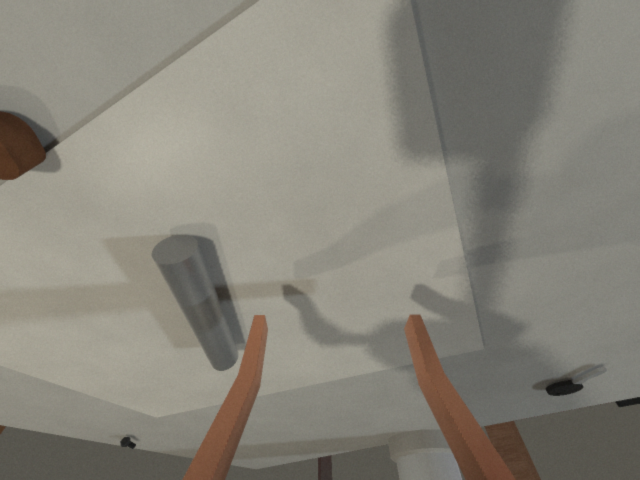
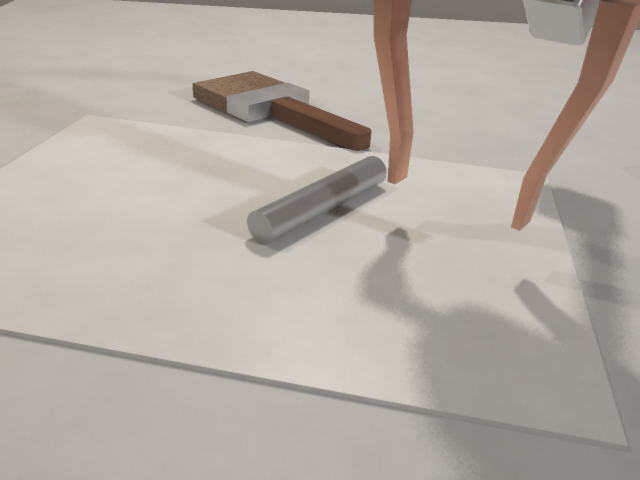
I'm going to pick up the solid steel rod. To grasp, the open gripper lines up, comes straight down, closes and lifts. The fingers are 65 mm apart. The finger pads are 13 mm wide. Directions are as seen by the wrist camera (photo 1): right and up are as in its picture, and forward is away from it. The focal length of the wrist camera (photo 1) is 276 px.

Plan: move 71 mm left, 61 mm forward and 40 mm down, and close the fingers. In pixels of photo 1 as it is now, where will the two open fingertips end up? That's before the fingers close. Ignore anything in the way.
(179, 354) and (274, 353)

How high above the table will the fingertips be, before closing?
6 mm

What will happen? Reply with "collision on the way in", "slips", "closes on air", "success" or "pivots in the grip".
success

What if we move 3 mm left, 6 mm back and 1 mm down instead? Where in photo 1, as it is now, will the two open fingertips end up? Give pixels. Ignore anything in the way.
(257, 328) and (404, 327)

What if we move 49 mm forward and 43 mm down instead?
(281, 366) and (382, 365)

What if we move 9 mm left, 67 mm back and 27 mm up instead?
(165, 292) and (462, 291)

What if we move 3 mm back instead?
(265, 324) and (408, 323)
